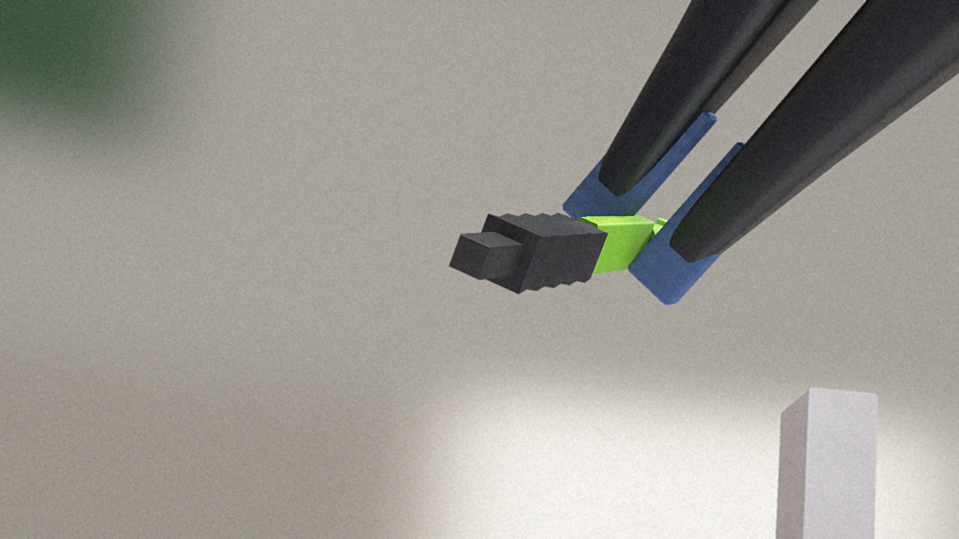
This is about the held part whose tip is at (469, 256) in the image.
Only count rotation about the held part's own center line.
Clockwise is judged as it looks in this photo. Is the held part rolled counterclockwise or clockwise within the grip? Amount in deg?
counterclockwise, 20°
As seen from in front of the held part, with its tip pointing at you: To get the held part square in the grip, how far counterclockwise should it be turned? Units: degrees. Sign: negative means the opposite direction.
-20
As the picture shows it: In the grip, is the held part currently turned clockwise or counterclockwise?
counterclockwise
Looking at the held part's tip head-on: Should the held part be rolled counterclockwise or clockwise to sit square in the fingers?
clockwise
